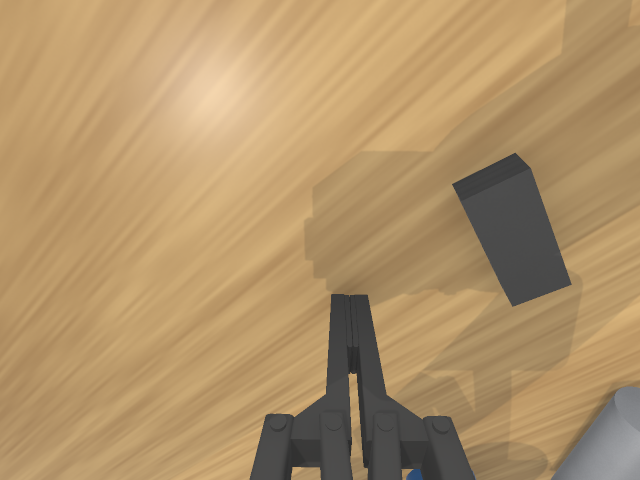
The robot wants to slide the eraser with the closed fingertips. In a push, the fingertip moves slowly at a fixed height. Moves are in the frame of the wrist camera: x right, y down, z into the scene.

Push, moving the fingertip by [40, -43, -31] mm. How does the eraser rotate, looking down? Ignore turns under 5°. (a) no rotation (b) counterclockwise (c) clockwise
c

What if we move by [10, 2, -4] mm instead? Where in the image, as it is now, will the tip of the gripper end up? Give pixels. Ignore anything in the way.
[375, 314]
